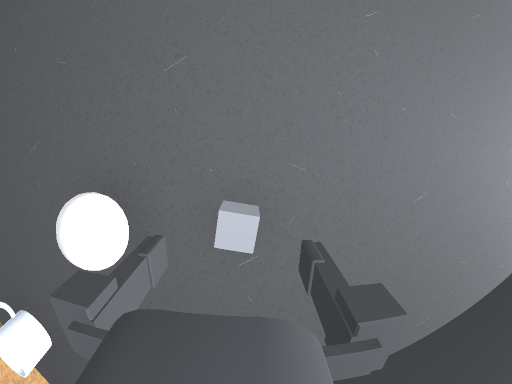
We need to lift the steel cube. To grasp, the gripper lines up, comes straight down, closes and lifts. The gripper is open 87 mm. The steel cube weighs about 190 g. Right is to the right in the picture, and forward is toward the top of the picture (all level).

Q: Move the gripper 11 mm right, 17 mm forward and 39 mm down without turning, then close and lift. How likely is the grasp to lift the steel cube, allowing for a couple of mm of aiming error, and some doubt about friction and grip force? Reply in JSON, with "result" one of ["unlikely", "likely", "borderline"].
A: {"result": "likely"}

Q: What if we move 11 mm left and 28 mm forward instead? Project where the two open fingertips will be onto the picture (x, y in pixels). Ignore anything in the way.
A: [146, 211] and [284, 215]

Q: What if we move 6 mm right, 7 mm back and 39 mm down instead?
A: [189, 238] and [297, 241]
